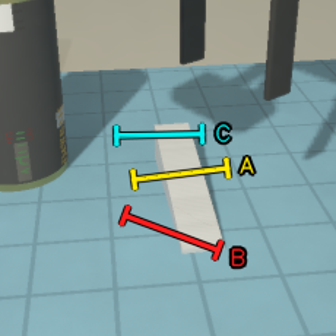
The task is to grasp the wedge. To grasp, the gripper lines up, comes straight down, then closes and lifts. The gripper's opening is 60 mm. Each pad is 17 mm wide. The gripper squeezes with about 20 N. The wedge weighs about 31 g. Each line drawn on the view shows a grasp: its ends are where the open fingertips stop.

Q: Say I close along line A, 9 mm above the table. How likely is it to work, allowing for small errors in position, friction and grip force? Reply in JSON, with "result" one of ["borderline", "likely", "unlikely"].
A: {"result": "likely"}
